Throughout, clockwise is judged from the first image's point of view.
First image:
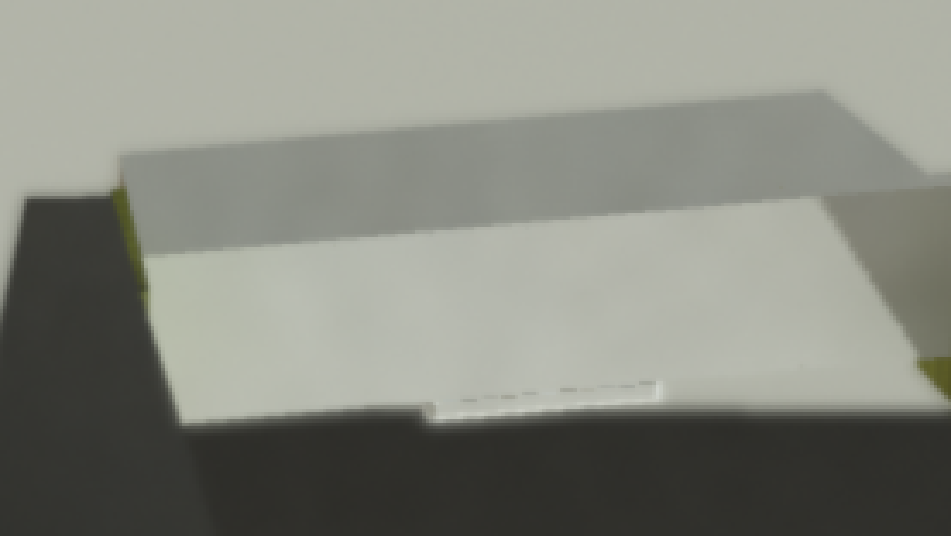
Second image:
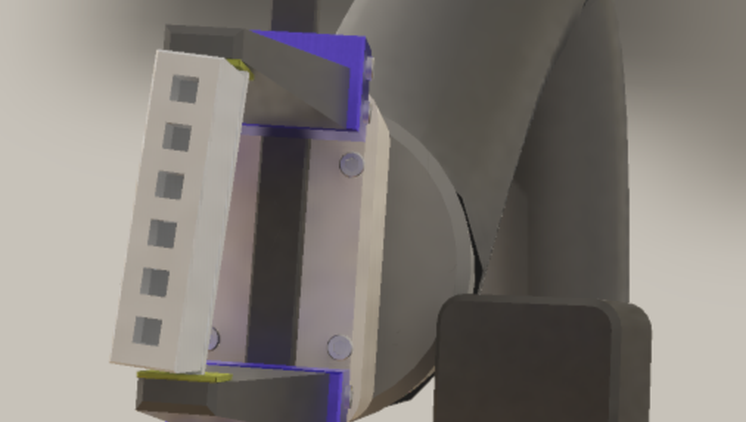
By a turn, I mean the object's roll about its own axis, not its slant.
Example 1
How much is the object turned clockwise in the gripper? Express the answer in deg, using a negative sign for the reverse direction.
-4

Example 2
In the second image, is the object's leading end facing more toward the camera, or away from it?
Toward
